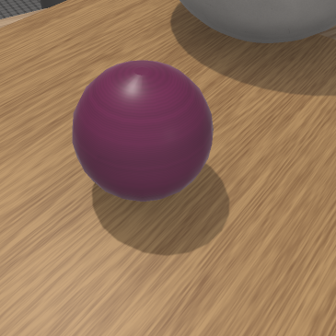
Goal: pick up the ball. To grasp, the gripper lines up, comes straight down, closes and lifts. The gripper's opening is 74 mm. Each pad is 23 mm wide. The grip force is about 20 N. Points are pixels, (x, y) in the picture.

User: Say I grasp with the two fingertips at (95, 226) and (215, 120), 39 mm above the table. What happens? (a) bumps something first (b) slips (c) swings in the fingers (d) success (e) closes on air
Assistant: a
